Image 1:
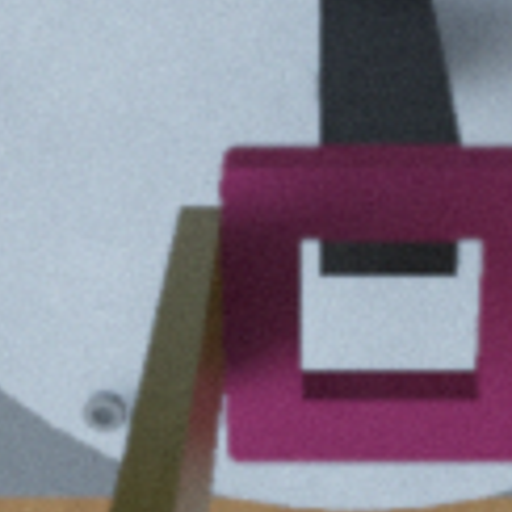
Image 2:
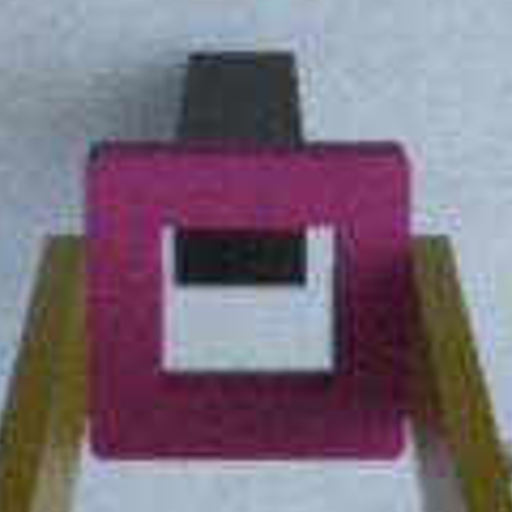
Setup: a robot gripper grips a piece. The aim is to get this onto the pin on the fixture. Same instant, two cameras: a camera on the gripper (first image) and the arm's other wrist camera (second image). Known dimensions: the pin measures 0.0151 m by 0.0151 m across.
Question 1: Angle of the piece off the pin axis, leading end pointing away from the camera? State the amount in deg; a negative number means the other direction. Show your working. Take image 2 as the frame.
If it were straight, the piece would be seen about 22° from end-on
It's seen about 22° from end-on
Its tail end leans 22 - 22 = 0°
Final answer: 0
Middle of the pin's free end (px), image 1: (390, 214)
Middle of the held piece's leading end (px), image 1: (390, 294)
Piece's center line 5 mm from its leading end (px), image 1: (392, 319)
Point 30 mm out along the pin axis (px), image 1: (404, 360)
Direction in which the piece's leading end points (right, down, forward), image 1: [0.00, -0.45, 0.89]
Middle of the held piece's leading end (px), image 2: (247, 290)
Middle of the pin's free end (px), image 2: (240, 224)
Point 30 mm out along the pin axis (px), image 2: (238, 330)
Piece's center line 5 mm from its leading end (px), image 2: (247, 309)
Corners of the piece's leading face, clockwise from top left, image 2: (87, 139), (406, 139), (400, 435), (93, 435)
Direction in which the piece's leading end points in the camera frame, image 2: [0.00, -0.20, 0.98]
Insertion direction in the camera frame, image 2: [0.00, -0.20, 0.98]
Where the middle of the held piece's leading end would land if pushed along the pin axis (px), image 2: (247, 228)
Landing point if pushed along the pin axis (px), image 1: (382, 210)

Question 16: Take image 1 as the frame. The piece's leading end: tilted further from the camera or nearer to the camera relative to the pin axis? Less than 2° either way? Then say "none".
none

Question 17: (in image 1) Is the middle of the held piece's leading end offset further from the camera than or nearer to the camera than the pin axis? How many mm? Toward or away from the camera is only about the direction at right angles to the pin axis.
0.6 mm nearer
